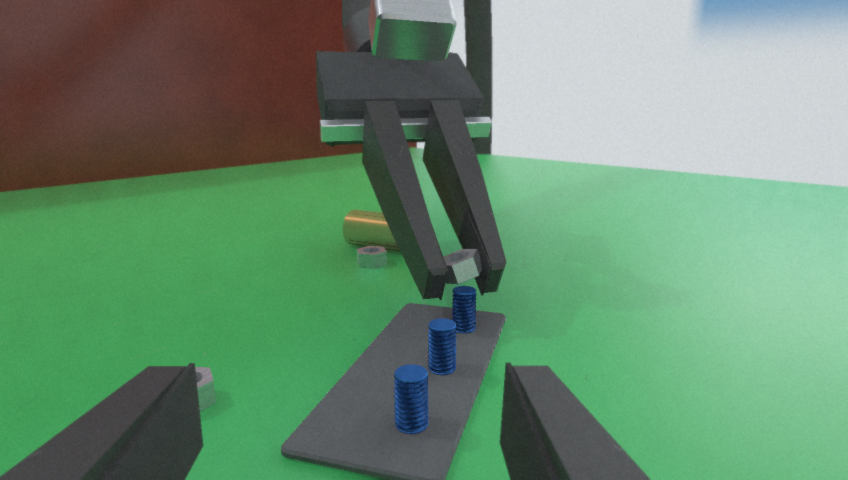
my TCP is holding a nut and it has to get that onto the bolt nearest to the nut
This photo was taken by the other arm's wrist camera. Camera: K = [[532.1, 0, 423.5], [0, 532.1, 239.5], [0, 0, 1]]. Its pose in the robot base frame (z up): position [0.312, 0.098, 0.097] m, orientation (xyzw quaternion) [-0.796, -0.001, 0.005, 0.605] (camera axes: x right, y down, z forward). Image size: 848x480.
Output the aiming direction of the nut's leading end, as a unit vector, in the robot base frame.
[0.33, -0.01, -0.94]
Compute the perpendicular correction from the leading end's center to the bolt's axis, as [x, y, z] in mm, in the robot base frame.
[-0.1, -8.7, 0.0]
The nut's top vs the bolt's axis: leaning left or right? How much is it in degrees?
left, 19°
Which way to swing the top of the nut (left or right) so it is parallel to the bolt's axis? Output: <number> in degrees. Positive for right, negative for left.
19
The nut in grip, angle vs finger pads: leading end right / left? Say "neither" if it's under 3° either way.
right
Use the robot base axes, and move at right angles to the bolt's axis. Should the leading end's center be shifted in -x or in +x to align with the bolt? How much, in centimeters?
0.0 cm
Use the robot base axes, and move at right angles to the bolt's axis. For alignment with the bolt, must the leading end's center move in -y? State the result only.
yes
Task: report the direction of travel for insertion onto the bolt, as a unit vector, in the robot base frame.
[0.00, 0.00, -1.00]
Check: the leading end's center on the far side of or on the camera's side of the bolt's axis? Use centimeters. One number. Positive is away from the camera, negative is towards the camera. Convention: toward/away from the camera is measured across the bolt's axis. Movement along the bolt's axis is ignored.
0.9
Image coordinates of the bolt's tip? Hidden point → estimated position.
(464, 289)
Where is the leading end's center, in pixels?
(463, 275)
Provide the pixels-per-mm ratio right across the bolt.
2.5
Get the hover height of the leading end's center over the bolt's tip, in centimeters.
0.3 cm
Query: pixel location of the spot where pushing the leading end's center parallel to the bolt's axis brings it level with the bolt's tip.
(463, 282)
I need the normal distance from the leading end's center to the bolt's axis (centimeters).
0.9 cm
